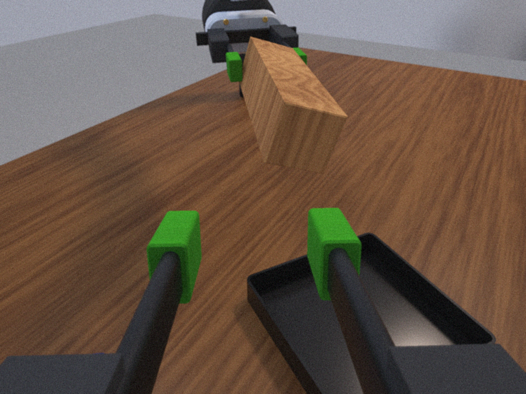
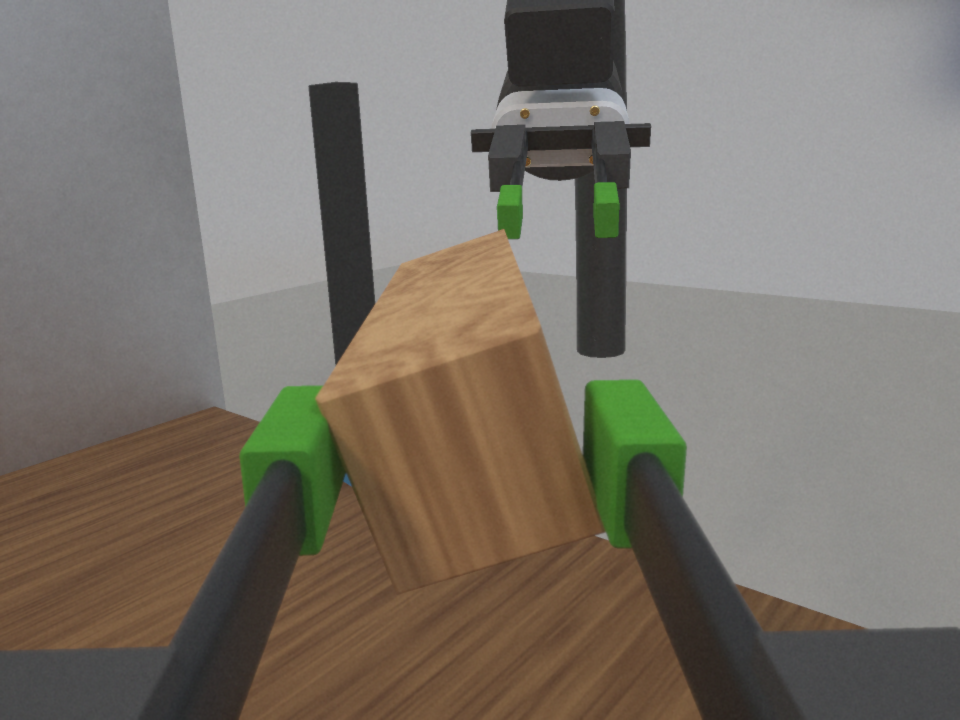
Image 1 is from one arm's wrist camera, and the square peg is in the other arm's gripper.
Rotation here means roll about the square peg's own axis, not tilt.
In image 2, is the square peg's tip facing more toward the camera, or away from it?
Away
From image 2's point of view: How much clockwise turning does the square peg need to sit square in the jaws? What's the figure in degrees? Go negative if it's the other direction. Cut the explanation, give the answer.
18
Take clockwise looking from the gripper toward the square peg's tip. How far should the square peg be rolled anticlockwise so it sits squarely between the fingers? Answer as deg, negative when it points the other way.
-18
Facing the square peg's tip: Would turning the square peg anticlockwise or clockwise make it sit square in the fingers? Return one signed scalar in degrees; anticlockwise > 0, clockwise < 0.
18
